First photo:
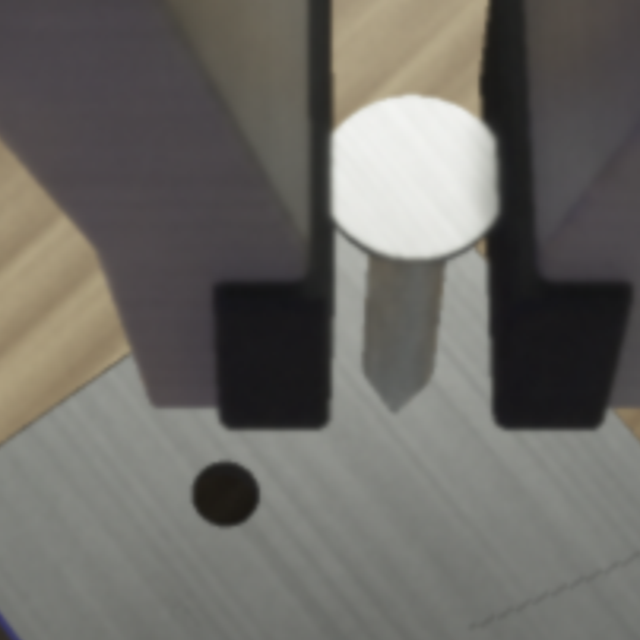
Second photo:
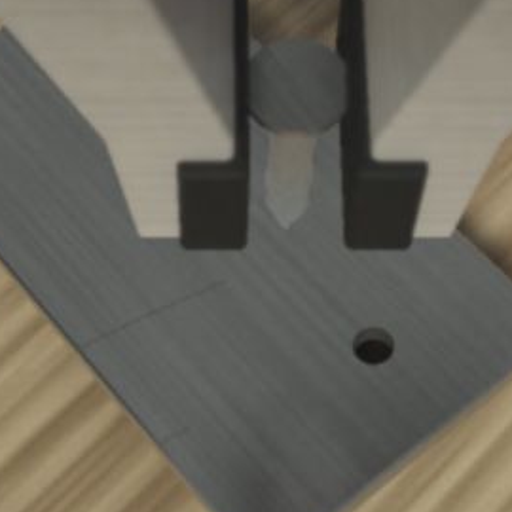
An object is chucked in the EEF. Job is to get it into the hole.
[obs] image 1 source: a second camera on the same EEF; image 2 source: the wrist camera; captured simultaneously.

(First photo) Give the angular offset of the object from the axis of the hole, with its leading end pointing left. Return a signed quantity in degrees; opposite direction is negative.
-6
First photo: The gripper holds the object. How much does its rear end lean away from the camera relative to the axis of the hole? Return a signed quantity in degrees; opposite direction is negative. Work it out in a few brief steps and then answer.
Leading end at [394, 409]
20 mm back along its center line: [407, 255]
If it were straight, that would be at [438, 289]
The difference has a component of 25.1 px away from the camera
At about 16.96 px/mm, that's 25.1 / 16.96 = 1.5 mm
Its rear end leans asin(1.5 / 20) = 4° that way, so its leading end points toward the camera
=> 4
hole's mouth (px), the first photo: [225, 494]
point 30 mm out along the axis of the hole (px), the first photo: [259, 342]
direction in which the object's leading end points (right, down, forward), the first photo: [0.00, 0.48, 0.87]
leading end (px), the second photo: [285, 225]
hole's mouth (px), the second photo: [373, 345]
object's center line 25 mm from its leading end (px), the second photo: [294, 106]
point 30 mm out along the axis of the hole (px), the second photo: [370, 206]
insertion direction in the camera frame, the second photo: [0.08, 0.57, 0.82]
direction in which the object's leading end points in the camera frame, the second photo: [0.00, 0.48, 0.87]
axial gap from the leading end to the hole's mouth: 23.9 mm
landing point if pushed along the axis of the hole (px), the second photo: [295, 334]
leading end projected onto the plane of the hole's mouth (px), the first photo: [352, 522]
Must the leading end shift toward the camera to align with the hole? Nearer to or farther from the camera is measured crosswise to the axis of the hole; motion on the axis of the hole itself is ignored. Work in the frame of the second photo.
yes
